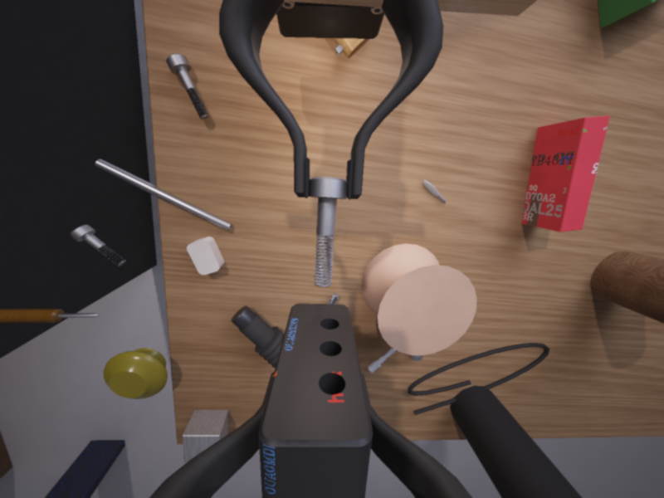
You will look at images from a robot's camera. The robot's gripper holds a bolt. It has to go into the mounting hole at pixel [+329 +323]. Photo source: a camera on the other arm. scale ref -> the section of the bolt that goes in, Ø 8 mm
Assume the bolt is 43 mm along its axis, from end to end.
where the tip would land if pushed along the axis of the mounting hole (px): (320, 331)
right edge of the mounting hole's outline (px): (339, 324)
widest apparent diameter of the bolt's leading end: 18 px
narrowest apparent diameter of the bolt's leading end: 6 px
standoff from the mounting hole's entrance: 23.4 mm

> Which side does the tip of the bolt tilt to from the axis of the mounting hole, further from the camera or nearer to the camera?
nearer
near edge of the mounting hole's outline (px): (329, 329)
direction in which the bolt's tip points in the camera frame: [-0.06, 0.98, 0.16]
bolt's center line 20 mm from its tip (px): (325, 237)
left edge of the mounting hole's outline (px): (320, 323)
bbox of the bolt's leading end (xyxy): [313, 281, 331, 287]

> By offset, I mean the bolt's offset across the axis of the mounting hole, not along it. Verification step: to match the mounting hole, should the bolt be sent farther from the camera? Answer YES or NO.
YES

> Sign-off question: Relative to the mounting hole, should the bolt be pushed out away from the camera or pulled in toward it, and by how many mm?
Out away from the camera, 6.4 mm
